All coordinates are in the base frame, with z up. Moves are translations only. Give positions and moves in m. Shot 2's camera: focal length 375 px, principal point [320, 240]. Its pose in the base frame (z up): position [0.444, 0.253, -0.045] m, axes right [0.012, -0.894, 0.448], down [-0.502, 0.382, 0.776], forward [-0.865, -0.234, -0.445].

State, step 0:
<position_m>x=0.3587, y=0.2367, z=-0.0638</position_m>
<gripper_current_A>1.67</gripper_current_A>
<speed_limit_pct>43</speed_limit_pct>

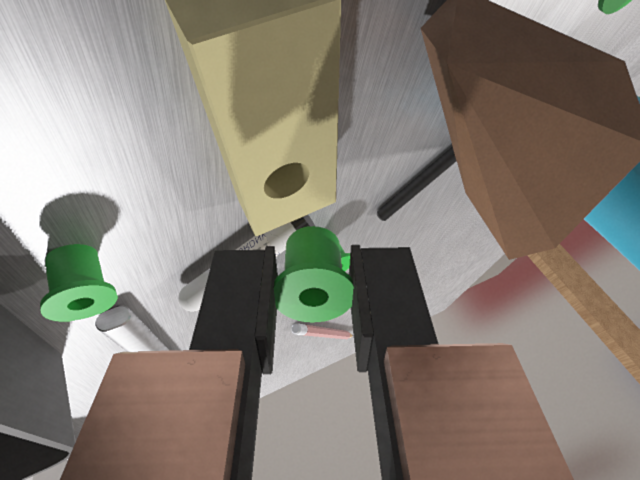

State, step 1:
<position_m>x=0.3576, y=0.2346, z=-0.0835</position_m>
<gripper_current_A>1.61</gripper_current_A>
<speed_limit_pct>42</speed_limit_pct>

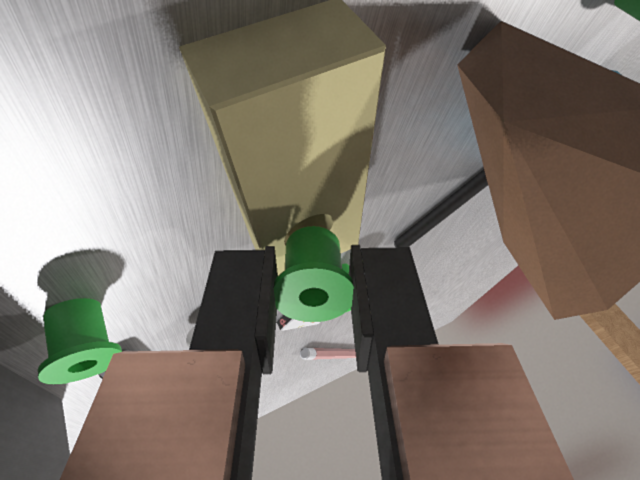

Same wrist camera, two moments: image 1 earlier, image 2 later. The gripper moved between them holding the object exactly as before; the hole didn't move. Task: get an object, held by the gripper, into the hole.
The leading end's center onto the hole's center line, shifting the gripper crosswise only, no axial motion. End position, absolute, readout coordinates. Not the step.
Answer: x=0.3589, y=0.2338, z=-0.0835
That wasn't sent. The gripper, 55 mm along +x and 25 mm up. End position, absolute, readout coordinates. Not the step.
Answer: x=0.4126, y=0.2346, z=-0.0585
